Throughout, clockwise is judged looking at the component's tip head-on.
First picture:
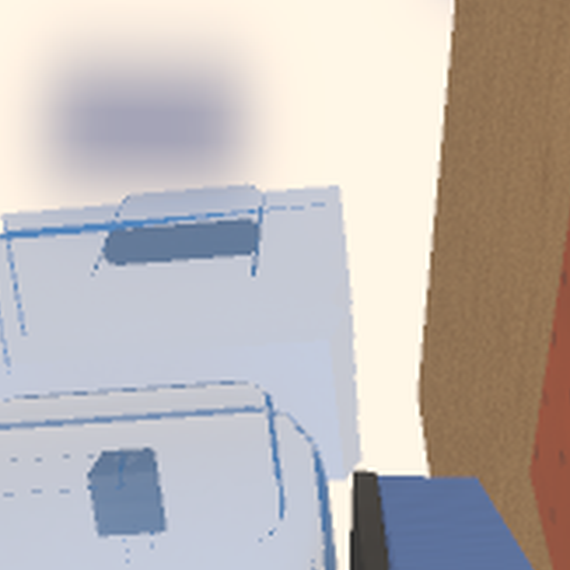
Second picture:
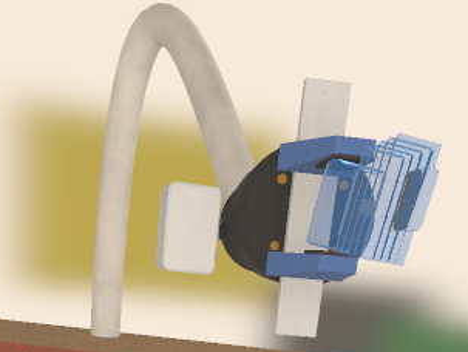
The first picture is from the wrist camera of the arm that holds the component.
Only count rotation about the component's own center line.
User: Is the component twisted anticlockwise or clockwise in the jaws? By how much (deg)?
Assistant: 7.6 degrees clockwise
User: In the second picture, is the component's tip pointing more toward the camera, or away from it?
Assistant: Toward
